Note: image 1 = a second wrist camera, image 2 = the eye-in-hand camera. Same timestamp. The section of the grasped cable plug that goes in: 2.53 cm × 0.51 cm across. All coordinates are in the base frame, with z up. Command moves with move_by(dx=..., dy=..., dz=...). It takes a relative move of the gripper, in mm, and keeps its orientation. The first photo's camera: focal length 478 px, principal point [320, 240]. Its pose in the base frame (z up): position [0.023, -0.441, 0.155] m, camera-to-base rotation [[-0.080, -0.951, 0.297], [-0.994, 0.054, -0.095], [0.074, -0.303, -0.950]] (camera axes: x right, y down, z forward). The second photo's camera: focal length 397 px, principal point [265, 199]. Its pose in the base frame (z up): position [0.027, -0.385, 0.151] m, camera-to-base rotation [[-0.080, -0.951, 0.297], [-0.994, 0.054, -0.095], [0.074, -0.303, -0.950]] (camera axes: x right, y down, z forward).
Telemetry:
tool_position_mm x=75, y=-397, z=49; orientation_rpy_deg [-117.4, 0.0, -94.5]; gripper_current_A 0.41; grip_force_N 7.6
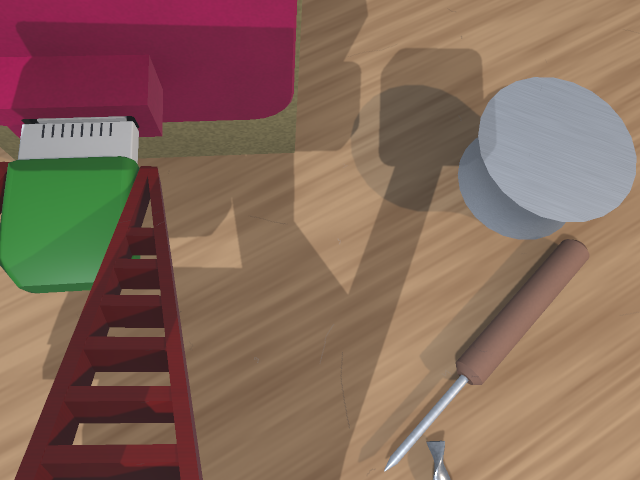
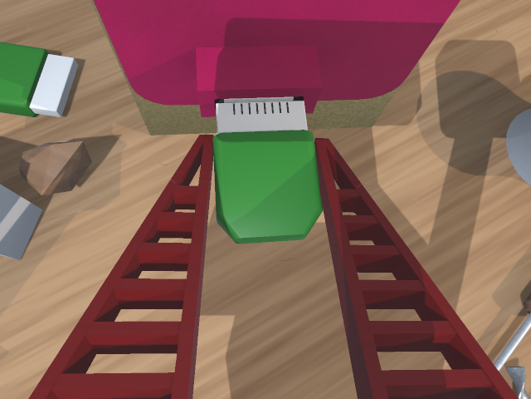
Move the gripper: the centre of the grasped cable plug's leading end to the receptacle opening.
move_by(dx=1, dy=0, dz=0)

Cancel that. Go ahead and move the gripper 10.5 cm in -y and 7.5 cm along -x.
move_by(dx=-75, dy=-105, dz=0)
